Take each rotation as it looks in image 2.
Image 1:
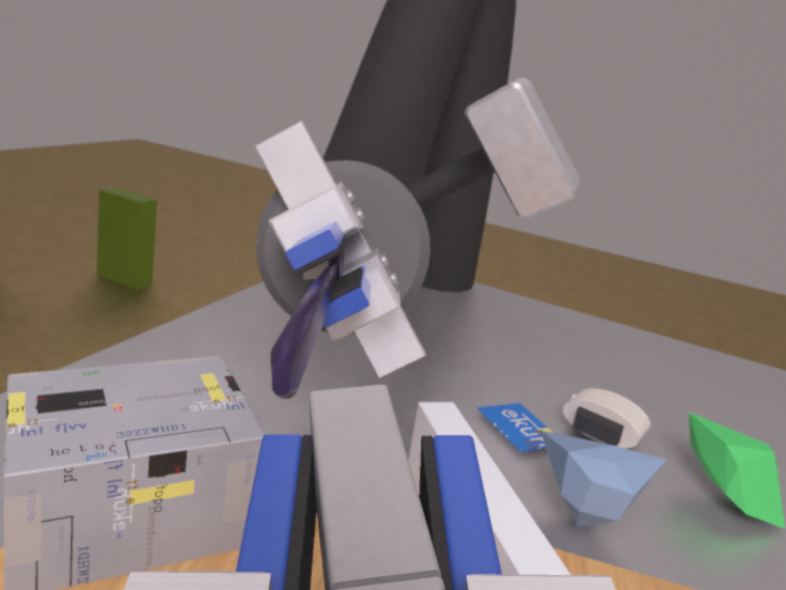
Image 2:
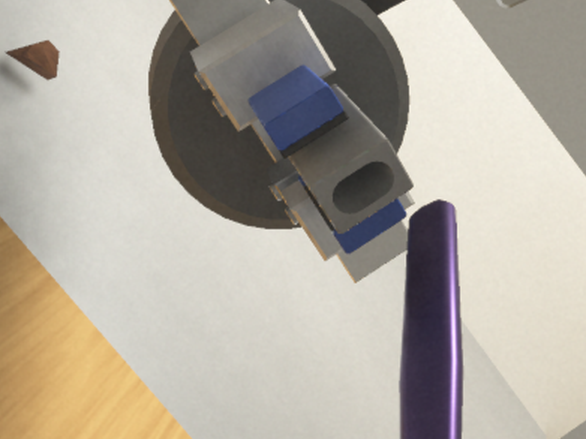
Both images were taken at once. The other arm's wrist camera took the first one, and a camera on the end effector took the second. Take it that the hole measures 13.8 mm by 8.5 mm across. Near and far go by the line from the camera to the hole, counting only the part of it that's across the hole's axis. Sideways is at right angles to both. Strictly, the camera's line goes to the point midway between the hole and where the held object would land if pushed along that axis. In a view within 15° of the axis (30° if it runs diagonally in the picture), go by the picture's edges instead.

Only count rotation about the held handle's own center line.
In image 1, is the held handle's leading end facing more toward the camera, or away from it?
Toward
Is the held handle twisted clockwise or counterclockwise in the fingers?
Counterclockwise
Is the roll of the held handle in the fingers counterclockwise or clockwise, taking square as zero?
Counterclockwise
